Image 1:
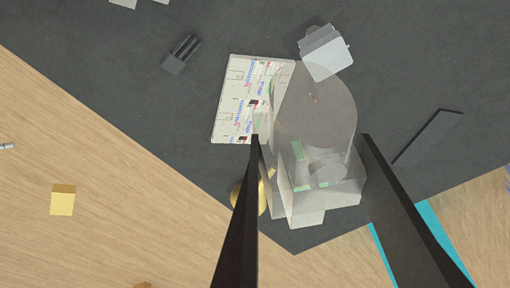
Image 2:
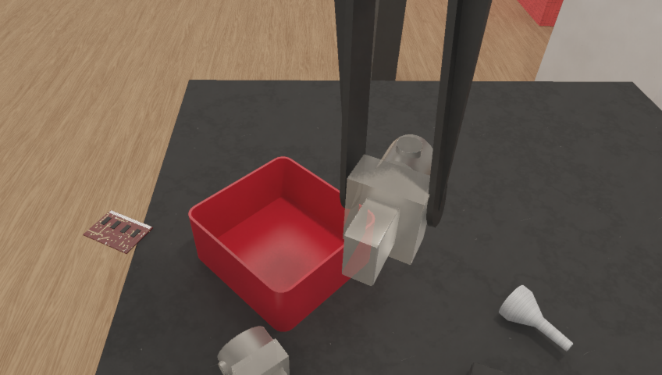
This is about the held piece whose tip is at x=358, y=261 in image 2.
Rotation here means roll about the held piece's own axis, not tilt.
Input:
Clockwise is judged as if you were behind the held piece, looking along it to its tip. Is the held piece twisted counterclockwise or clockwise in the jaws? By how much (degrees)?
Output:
Counterclockwise, 11°
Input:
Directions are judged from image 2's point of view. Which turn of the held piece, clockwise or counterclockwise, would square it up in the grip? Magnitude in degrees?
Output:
Counterclockwise, 11°
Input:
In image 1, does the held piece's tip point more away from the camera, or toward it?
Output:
Away
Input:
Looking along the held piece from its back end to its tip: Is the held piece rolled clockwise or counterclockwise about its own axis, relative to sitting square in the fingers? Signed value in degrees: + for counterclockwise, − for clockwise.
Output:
+11
